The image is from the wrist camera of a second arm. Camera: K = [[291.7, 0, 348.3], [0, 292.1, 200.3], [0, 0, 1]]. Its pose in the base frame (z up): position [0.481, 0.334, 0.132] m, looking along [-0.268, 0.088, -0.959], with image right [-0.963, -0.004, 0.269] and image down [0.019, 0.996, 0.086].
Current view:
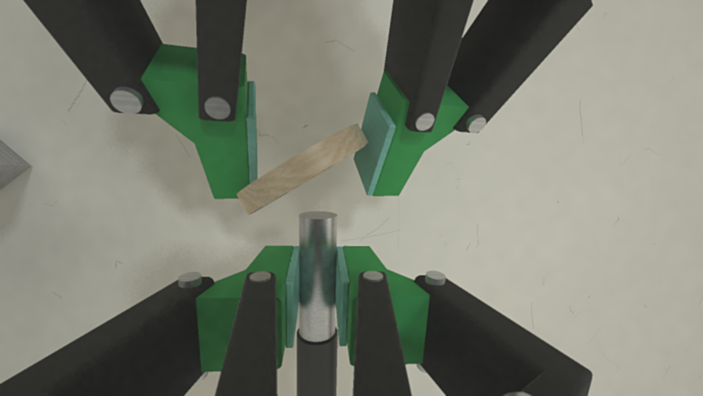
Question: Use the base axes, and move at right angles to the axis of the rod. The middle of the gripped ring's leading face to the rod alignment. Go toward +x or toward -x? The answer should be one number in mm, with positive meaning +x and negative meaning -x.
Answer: -2.5
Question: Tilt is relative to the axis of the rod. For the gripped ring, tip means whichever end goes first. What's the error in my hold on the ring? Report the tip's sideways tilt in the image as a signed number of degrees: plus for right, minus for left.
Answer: 31.7°
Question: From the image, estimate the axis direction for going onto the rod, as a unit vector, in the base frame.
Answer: [0.00, 1.00, -0.08]
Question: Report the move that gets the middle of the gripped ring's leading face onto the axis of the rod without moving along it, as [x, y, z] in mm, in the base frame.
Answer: [-2.5, 0.1, 1.9]
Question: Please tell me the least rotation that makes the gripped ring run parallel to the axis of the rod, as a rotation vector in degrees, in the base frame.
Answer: [-8, -2, -31]
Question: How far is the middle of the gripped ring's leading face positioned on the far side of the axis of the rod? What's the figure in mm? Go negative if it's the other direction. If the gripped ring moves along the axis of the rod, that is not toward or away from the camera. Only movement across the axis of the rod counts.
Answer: 1.5
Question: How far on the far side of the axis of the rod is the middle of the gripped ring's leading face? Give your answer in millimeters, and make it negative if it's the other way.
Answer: 1.5
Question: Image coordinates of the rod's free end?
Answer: [318, 214]
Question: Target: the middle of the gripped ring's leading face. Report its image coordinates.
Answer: [309, 178]
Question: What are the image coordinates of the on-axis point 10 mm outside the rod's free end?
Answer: [318, 182]
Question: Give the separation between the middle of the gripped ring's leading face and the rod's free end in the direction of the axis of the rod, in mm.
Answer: 10.9
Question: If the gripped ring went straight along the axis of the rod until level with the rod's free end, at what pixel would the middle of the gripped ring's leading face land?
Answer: [309, 213]
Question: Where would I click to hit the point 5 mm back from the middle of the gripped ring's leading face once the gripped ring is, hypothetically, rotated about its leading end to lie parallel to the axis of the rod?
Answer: [309, 162]
